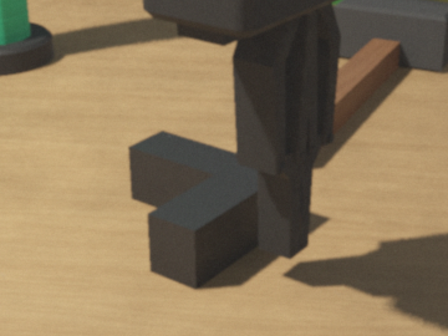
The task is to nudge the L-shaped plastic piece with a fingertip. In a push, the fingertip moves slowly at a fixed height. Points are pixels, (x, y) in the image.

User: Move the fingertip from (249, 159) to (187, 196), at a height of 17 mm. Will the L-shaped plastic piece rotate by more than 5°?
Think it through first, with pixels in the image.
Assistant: In the image, it goes mostly left.
The center of mass is at (207, 200).
The push's line passes above the center of mass.
Pushing left, above the center of mass, turns it counterclockwise.
Answer: Yes.
